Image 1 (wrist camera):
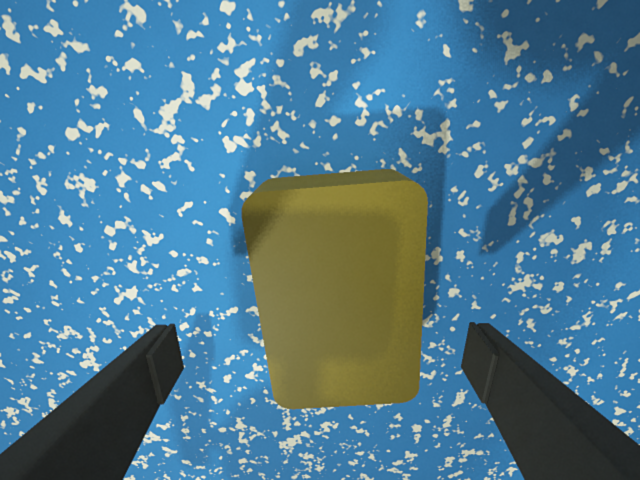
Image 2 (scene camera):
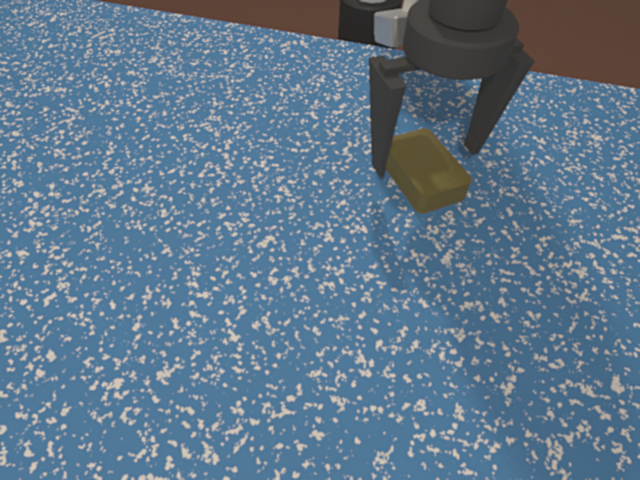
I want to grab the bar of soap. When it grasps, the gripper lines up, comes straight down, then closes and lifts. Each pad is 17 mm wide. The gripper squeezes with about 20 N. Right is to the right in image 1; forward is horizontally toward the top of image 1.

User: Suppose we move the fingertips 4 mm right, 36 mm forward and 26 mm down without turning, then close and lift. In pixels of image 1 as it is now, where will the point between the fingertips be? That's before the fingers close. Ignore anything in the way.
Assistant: (332, 211)

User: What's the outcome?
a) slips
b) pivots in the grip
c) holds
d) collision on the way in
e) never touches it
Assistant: c
